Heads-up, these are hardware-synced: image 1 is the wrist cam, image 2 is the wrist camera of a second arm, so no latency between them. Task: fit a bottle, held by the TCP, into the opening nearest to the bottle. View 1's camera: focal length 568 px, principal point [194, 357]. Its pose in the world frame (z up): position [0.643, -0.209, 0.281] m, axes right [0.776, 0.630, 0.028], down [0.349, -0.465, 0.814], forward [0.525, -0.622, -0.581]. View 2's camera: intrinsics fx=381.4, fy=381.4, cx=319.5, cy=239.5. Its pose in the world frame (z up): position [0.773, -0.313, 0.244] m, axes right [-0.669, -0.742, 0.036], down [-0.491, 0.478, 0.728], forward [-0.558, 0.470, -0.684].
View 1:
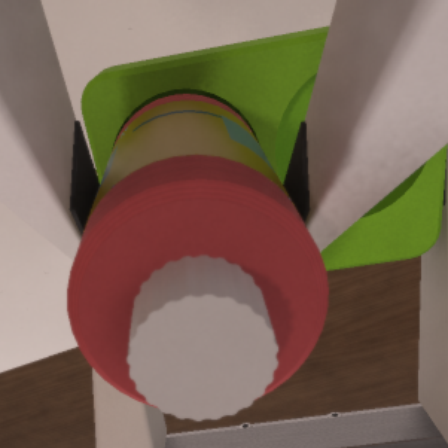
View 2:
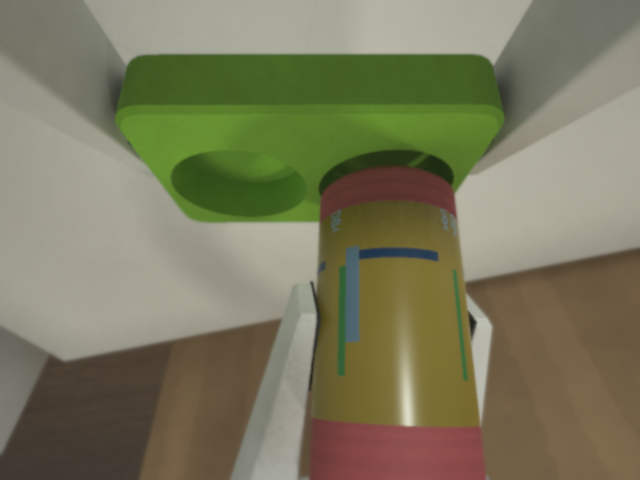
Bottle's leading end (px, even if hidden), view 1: [186, 175]
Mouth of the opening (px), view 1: [186, 172]
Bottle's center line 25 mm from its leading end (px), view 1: [189, 206]
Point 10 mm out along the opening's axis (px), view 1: [186, 182]
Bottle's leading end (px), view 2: [385, 197]
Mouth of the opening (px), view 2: [384, 188]
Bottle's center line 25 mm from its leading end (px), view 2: [388, 278]
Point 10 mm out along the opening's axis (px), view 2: [386, 218]
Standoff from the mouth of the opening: 3 mm
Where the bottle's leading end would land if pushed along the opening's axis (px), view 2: [384, 188]
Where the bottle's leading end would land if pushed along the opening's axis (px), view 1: [186, 171]
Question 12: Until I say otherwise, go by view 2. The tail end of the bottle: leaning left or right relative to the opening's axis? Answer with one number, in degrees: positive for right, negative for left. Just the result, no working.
-2
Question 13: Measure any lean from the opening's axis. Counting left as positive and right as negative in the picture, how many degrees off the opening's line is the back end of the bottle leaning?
2°
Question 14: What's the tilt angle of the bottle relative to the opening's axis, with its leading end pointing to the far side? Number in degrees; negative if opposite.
1
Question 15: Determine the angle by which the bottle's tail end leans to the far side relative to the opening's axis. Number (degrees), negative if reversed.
-1
